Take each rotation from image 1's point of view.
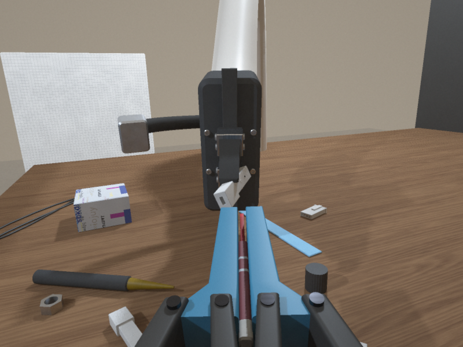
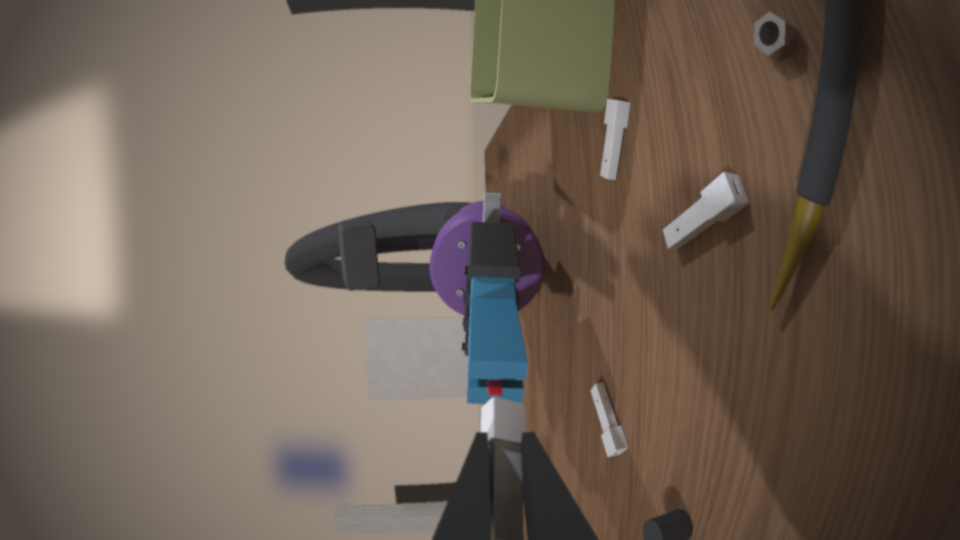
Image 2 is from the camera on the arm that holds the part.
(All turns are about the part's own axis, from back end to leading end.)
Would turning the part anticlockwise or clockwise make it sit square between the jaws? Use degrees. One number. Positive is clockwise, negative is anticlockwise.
25
